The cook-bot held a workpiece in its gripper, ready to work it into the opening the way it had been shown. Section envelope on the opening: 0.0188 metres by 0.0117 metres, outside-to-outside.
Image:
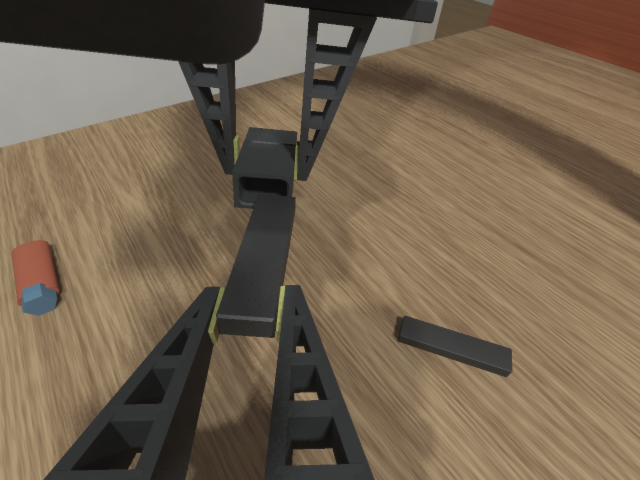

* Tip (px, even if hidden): [277, 203]
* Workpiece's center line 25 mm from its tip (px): [267, 240]
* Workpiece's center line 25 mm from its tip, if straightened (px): [271, 242]
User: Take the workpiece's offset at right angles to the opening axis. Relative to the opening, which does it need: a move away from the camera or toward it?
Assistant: toward
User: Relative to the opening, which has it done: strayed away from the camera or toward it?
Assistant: away
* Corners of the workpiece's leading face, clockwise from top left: [259, 194], [294, 197], [294, 211], [260, 208]
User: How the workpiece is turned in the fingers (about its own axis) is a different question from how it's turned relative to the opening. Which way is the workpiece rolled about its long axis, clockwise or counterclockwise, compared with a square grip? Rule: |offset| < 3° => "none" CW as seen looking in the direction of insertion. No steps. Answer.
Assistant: Clockwise
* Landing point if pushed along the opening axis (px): [277, 199]
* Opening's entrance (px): [262, 192]
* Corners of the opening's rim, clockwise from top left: [238, 177], [287, 181], [286, 206], [239, 203]
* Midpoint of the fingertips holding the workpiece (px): [254, 291]
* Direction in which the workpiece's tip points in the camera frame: [0.03, -0.59, 0.80]
